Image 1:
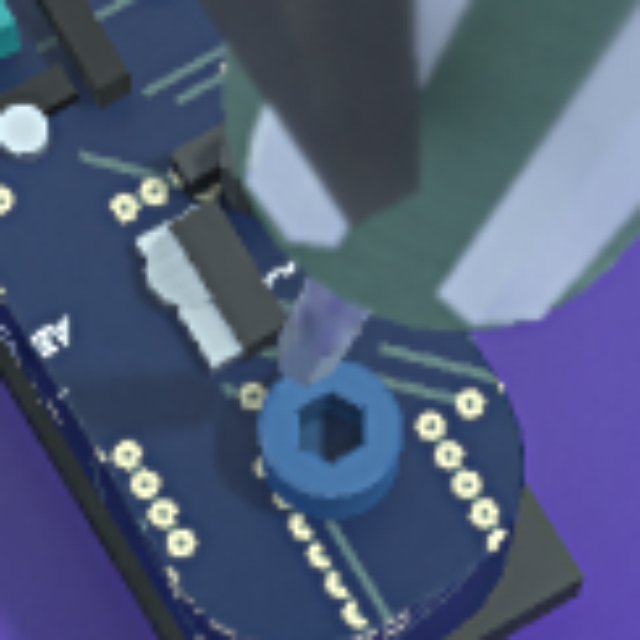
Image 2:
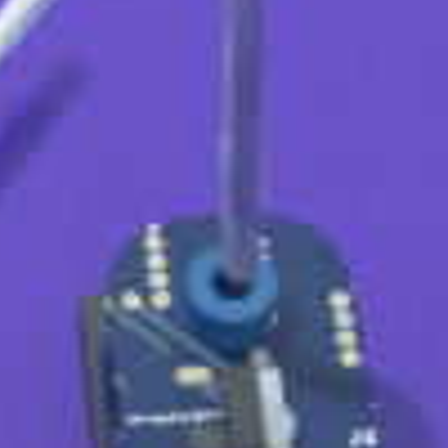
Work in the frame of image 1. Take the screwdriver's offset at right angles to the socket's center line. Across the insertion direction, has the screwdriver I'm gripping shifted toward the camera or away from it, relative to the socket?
It has shifted away from the camera.
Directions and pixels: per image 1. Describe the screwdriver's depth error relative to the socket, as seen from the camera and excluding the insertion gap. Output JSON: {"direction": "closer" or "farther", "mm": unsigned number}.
{"direction": "farther", "mm": 2.4}
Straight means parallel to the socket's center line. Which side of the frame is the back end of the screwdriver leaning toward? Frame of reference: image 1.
Right
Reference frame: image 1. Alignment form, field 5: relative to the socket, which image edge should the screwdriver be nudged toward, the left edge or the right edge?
Right edge
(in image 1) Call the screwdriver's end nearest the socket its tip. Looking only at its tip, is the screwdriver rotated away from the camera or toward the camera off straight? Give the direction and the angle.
Away from the camera, 6.3°
